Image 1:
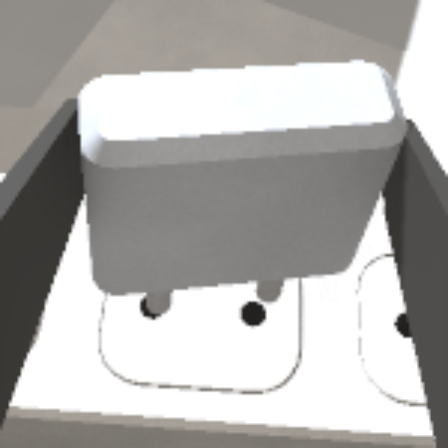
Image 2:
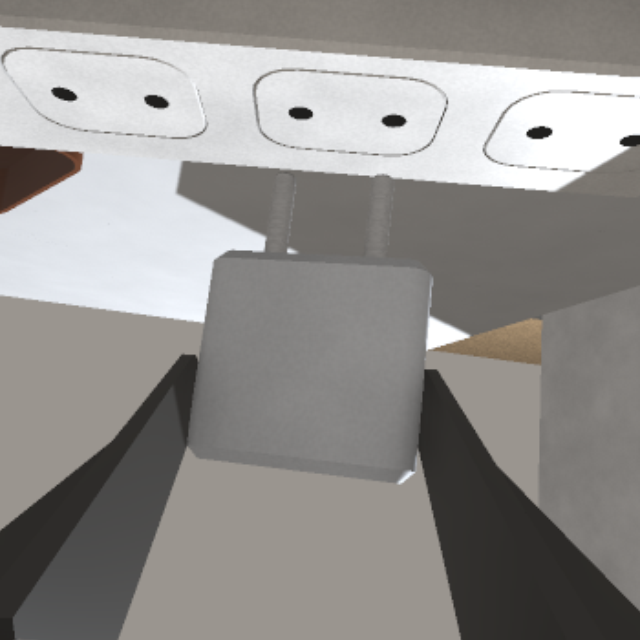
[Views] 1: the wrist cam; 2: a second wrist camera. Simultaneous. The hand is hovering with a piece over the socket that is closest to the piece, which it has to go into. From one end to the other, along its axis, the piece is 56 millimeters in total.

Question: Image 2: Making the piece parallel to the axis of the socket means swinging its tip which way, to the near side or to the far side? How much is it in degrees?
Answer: 0°
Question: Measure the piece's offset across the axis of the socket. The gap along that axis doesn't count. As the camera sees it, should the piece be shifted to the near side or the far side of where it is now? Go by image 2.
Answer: the far side
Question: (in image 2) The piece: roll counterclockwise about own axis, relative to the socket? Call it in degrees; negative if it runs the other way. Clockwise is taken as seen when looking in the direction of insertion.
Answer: 12
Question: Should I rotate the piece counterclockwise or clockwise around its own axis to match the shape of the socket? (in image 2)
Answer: Clockwise
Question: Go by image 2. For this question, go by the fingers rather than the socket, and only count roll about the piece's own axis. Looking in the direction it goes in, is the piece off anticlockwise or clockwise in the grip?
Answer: anticlockwise
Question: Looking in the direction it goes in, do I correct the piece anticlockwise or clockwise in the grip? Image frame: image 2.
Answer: clockwise
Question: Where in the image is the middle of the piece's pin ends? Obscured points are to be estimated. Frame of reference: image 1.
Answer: (214, 298)
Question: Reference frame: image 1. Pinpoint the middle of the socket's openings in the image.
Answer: (203, 310)
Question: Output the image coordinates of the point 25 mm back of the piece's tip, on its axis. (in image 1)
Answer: (225, 225)
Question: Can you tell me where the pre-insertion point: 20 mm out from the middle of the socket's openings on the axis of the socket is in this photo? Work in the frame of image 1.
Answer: (206, 260)
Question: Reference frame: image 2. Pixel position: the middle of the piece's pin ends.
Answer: (333, 176)
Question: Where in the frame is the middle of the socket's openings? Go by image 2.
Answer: (347, 117)
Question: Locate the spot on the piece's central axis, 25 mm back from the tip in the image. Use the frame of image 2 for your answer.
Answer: (318, 302)
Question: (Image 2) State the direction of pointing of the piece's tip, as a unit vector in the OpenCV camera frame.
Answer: [0.12, -0.98, 0.18]
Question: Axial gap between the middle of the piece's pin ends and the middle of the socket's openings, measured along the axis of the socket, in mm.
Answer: 15.3 mm
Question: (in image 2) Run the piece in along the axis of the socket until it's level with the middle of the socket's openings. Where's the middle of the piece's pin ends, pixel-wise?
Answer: (339, 104)
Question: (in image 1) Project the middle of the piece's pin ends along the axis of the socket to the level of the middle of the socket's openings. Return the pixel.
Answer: (210, 334)
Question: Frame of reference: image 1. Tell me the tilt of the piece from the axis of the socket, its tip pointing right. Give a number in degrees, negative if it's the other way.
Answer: -2
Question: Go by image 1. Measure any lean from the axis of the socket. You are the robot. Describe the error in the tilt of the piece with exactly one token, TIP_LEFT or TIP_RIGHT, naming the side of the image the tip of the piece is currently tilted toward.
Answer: TIP_LEFT
